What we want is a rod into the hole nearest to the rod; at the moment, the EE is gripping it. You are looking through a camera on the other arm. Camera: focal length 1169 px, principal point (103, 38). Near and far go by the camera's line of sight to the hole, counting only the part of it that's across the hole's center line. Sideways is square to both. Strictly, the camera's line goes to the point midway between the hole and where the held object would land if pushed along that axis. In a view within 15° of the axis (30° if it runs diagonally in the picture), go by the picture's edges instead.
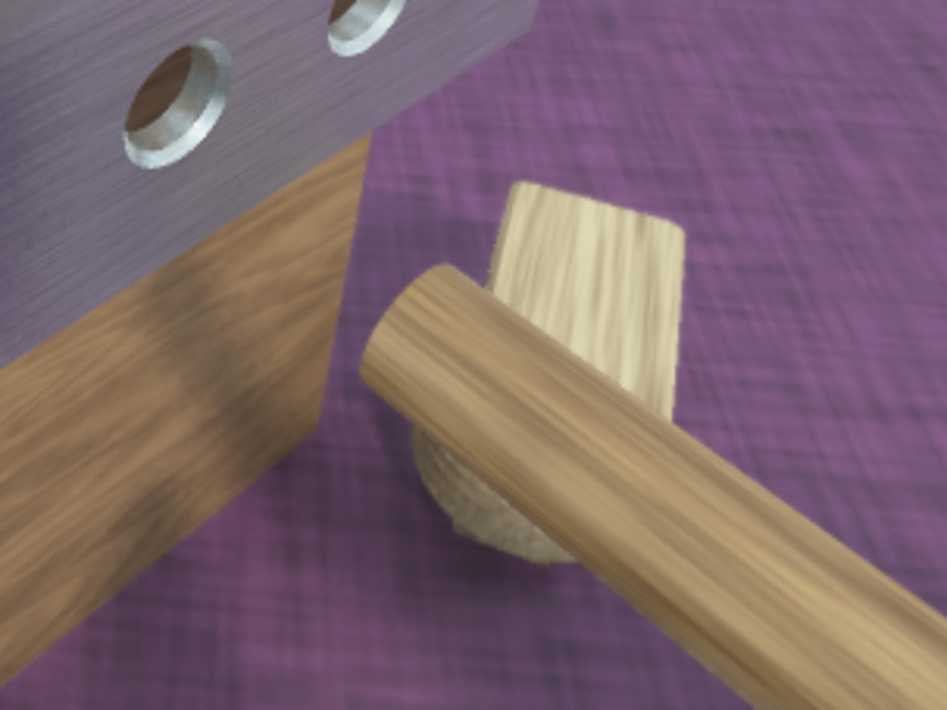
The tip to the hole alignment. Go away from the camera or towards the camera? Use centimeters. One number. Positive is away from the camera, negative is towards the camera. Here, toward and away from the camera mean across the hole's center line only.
0.06
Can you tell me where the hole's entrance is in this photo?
(180, 105)
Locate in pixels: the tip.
(409, 324)
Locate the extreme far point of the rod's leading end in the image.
(428, 338)
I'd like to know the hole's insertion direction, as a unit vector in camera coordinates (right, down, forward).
[-0.64, -0.46, 0.62]
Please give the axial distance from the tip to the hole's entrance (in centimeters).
3.12 cm
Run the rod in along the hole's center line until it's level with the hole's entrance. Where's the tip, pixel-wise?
(157, 130)
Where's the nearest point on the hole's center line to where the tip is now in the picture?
(435, 293)
